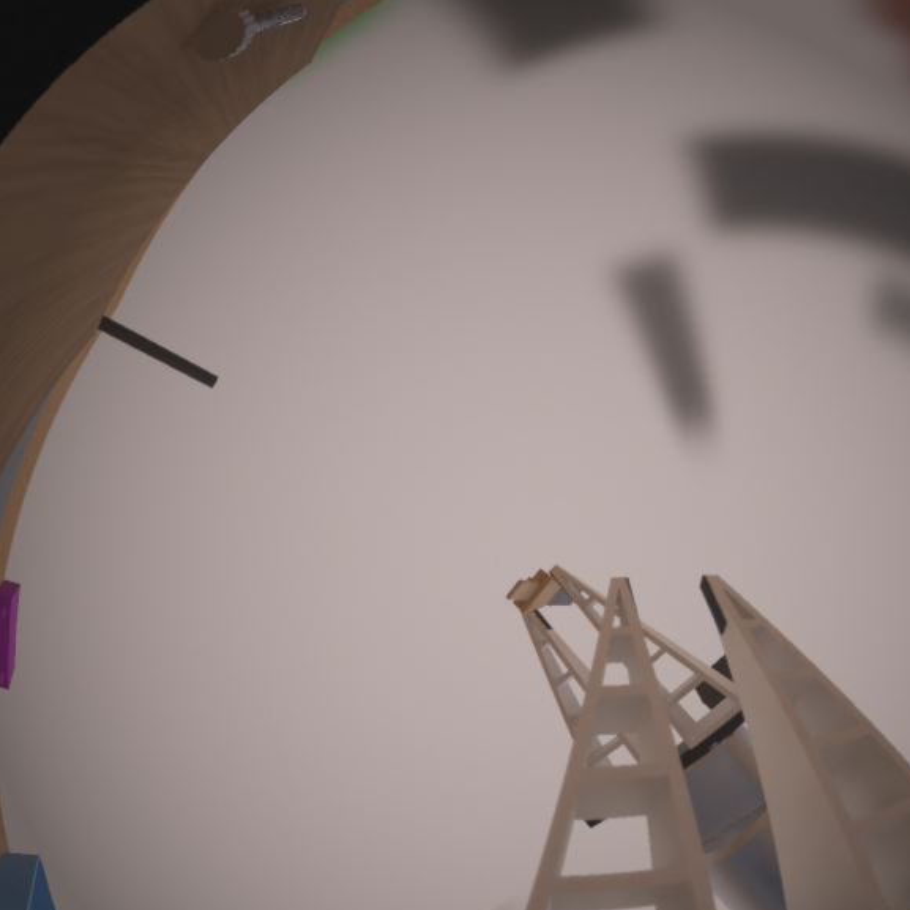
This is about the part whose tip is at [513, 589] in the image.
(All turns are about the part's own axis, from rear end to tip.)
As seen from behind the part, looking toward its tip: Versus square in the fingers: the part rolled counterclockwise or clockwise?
Clockwise

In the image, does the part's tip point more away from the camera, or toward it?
Toward

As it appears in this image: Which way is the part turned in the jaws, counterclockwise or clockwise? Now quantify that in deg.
Counterclockwise, 6°
